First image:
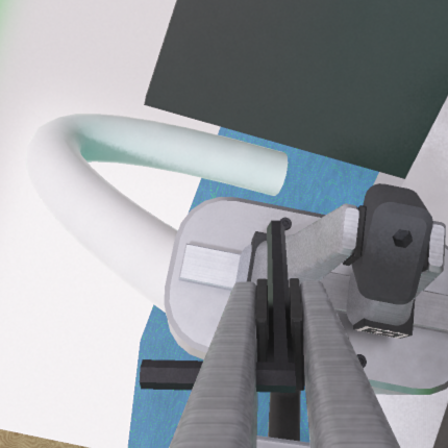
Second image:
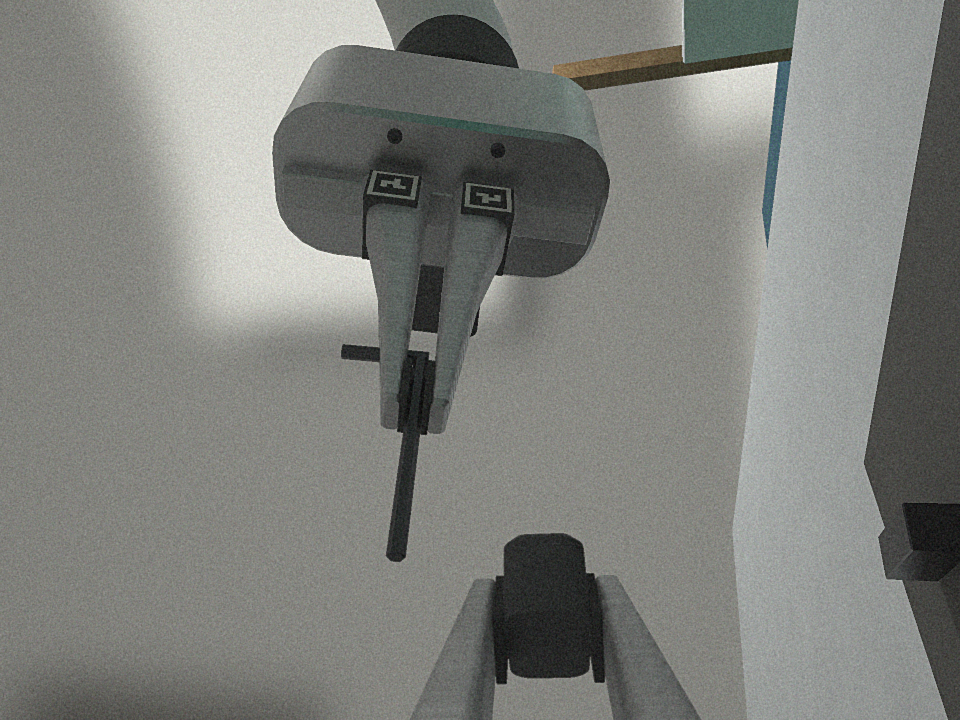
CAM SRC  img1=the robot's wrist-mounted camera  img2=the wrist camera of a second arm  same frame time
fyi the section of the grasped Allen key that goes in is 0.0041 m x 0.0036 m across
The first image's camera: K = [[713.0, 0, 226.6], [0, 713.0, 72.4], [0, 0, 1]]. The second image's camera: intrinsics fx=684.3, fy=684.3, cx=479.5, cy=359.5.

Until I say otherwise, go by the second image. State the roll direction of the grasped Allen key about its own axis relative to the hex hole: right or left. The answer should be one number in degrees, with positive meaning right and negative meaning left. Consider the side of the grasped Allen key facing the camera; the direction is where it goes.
11
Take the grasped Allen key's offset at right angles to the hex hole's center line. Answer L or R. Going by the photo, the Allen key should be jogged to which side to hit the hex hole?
R
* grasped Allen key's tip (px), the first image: [275, 227]
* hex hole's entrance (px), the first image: [402, 238]
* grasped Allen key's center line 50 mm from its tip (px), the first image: [280, 341]
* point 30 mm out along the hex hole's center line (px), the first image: [431, 298]
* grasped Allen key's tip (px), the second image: [395, 557]
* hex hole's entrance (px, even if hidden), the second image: [546, 578]
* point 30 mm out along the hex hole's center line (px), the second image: [540, 458]
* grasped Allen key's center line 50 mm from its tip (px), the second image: [417, 384]
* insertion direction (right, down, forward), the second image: [-0.02, 0.68, -0.74]
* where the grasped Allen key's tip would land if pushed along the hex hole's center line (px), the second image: [392, 578]
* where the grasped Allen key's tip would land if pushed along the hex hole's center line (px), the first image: [275, 220]
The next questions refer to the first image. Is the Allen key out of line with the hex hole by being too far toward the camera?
Yes
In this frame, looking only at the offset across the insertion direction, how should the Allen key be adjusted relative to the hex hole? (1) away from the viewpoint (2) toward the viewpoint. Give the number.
1
